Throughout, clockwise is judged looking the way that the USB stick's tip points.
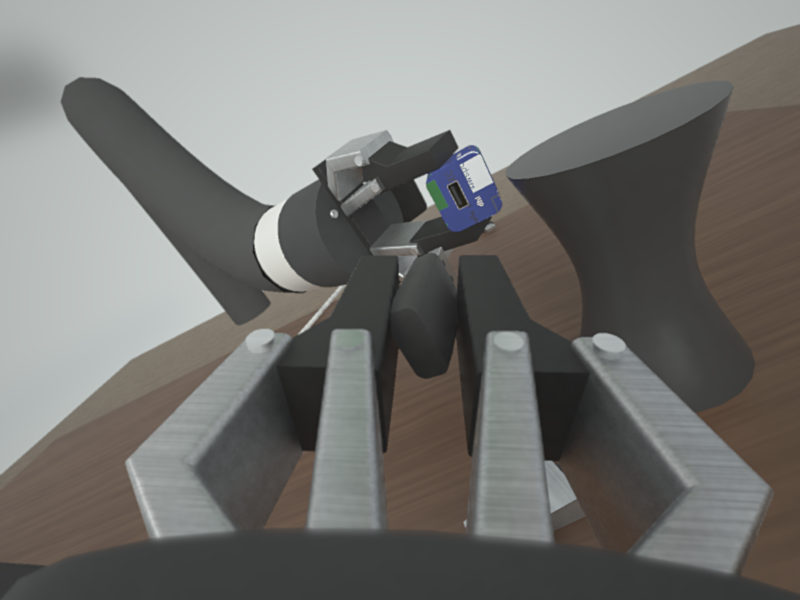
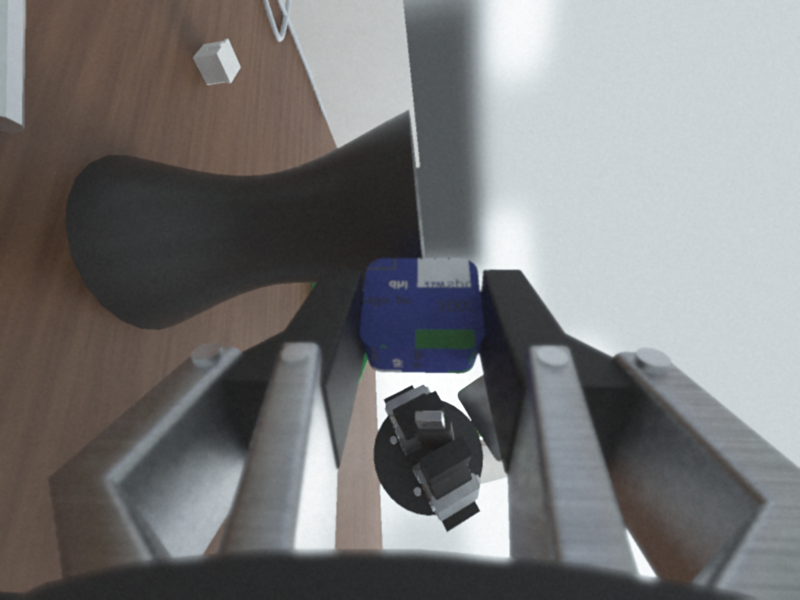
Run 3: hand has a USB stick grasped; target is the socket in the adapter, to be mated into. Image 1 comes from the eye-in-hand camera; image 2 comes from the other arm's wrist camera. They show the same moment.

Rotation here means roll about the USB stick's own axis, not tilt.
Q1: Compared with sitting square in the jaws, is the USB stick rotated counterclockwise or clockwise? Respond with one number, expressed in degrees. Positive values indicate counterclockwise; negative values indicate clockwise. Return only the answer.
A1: 28

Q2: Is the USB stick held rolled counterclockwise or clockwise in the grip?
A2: Counterclockwise

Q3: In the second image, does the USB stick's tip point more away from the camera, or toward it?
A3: Toward
